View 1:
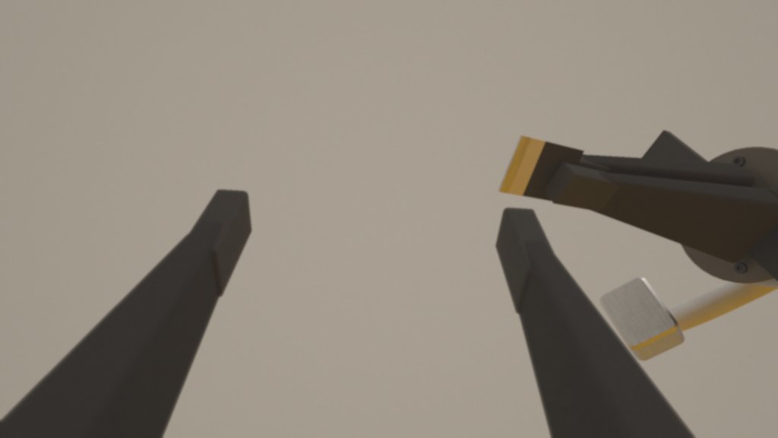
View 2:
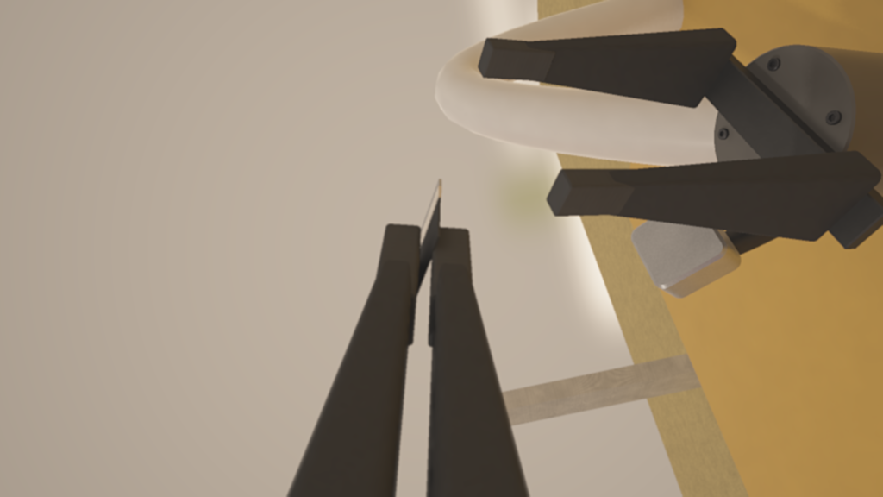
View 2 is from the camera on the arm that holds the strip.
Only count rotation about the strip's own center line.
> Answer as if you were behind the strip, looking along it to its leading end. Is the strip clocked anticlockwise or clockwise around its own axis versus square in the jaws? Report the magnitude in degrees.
14° clockwise
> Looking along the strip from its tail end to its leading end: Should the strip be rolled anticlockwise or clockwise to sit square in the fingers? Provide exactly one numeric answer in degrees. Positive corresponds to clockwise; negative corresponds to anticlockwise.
-14
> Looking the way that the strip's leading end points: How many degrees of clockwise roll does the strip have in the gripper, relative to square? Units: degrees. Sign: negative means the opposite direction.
+14
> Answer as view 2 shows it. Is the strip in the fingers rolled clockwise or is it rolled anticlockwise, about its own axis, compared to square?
clockwise
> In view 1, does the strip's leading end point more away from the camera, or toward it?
toward
